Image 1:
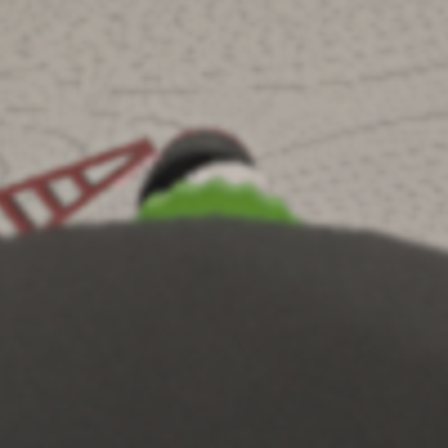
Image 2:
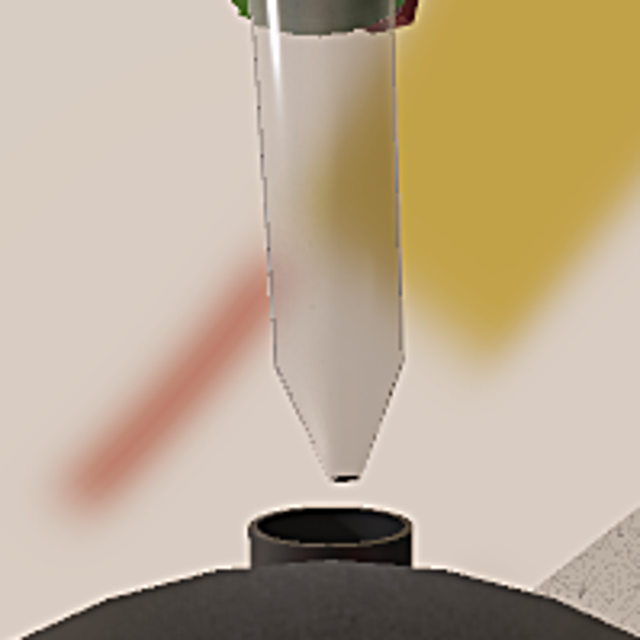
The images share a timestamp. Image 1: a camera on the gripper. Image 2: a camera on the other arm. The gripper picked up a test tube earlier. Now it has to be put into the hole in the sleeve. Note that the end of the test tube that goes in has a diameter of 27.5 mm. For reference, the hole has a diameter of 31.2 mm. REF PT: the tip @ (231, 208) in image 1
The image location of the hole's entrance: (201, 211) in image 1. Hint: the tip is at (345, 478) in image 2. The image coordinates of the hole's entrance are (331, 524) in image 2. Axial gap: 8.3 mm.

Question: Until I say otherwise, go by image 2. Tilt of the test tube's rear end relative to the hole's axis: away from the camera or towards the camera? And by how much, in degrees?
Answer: towards, 0.4°

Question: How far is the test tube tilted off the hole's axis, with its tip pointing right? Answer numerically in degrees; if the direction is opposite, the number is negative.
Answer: 2.8

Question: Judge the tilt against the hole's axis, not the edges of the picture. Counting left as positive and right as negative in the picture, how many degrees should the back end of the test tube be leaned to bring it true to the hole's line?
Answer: -2.8°

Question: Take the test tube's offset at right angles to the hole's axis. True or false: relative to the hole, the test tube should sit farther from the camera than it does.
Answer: False

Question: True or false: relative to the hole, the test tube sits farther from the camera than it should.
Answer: True
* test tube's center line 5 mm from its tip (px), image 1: (230, 211)
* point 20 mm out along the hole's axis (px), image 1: (199, 224)
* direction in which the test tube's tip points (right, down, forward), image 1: [0.03, -0.05, 1.00]
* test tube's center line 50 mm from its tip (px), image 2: (333, 238)
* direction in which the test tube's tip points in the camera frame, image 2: [0.05, 0.98, 0.21]
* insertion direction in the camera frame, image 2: [0.00, 0.98, 0.20]
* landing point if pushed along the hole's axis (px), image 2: (344, 515)
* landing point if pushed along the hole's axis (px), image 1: (230, 203)
